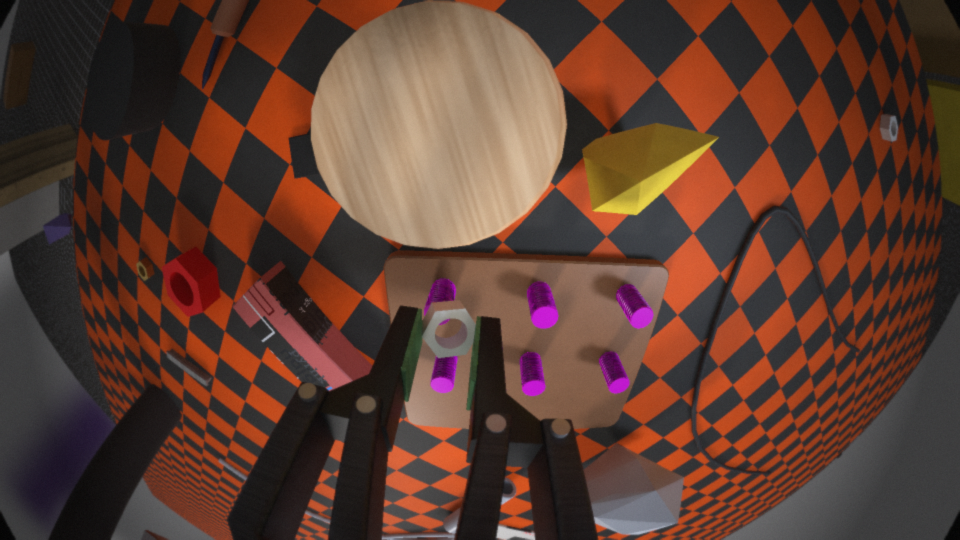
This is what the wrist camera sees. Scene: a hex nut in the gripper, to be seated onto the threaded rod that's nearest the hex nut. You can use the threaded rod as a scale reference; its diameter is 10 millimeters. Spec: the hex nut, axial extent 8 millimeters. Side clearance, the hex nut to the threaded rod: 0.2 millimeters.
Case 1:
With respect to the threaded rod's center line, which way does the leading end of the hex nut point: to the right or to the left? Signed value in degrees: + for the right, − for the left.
-14
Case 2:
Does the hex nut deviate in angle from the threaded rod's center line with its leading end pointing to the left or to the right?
left
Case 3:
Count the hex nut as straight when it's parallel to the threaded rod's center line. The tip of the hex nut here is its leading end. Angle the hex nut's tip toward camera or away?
toward
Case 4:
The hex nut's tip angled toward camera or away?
away
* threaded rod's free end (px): (437, 314)
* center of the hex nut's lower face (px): (446, 323)
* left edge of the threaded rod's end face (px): (423, 311)
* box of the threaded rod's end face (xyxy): [423, 302, 450, 325]
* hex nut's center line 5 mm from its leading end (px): (449, 329)
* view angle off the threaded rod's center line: 34 degrees
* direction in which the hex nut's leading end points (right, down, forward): [-0.27, -0.23, 0.94]
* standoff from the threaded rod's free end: 5.3 mm
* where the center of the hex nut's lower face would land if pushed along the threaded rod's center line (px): (448, 315)
